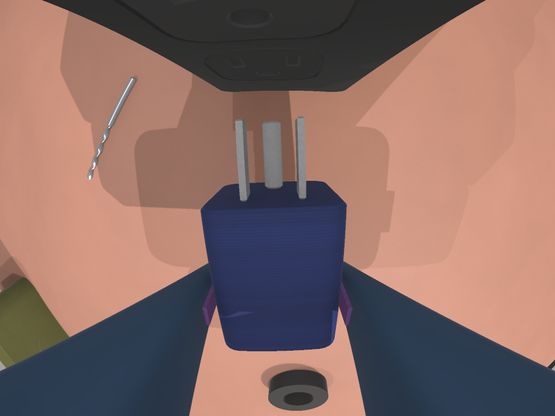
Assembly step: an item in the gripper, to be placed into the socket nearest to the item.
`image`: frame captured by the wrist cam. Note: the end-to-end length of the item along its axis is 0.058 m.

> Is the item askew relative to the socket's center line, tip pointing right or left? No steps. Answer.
left

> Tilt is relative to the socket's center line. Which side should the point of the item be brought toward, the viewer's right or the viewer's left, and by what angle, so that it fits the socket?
The viewer's right, 2°

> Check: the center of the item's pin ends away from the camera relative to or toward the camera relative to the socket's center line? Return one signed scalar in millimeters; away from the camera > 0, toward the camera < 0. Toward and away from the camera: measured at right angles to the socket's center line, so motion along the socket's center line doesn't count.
-1.0

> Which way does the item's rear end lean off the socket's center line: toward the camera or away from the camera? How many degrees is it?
toward, 1°

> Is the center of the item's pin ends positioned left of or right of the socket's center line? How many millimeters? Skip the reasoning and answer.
right, 1.1 mm

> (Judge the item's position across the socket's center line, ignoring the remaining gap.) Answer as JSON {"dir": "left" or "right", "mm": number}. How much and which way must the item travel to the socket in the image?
{"dir": "left", "mm": 1.1}

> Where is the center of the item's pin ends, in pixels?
[270, 120]

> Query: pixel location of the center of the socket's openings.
[266, 67]

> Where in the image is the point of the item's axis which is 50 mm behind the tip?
[278, 299]

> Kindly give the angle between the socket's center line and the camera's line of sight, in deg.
74°

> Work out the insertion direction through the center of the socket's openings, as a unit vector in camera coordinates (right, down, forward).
[0.00, -0.96, -0.29]

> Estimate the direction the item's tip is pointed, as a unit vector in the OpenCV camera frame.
[-0.04, -0.96, -0.28]

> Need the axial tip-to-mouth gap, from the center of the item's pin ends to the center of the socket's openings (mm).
13.3 mm

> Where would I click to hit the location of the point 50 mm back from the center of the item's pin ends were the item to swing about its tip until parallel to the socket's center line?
[272, 298]

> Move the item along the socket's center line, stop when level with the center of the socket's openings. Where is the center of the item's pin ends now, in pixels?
[270, 66]

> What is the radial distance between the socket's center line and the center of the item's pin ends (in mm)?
1.4 mm
